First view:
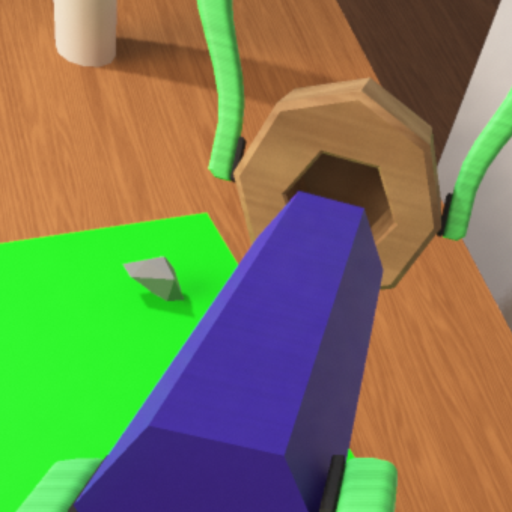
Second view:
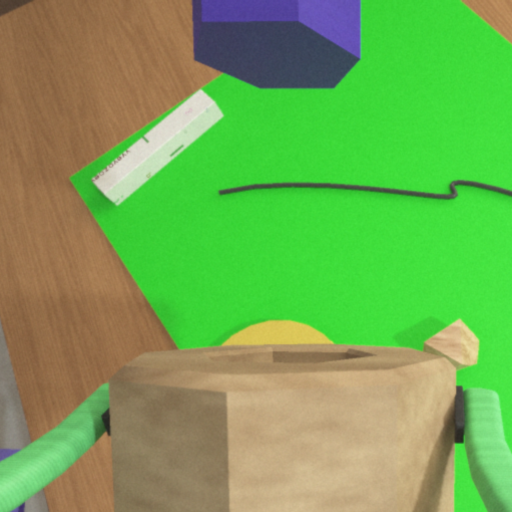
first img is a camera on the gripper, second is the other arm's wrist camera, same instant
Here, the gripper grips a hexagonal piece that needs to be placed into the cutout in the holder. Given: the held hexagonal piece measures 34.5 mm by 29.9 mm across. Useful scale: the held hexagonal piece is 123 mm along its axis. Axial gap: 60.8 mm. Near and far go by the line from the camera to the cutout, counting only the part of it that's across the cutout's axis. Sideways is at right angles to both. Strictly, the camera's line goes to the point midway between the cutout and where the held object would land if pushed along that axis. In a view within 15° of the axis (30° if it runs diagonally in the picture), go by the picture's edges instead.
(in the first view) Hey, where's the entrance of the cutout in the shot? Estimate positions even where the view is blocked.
(340, 209)
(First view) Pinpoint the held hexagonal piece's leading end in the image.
(320, 254)
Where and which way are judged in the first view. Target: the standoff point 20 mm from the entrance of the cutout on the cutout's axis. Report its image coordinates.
(333, 225)
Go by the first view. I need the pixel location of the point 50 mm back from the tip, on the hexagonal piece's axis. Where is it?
(290, 325)
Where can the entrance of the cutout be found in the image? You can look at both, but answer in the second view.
(290, 353)
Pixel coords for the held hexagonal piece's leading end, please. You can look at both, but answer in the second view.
(276, 59)
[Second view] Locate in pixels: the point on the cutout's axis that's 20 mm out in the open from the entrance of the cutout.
(289, 263)
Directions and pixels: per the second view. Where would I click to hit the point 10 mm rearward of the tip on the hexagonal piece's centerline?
(275, 7)
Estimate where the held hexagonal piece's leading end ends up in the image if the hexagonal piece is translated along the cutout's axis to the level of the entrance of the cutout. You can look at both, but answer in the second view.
(281, 355)
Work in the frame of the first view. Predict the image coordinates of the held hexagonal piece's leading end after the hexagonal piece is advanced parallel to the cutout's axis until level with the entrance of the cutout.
(345, 198)
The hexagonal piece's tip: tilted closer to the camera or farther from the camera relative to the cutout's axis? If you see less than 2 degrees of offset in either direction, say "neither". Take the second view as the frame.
neither
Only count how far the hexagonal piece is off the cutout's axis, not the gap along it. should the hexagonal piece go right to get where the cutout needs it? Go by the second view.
yes
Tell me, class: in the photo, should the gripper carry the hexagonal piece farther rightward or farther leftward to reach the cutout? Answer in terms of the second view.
It should carry it farther rightward.
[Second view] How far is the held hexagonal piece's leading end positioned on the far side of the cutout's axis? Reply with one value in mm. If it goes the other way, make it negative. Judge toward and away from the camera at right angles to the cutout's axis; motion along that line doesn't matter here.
-3.7
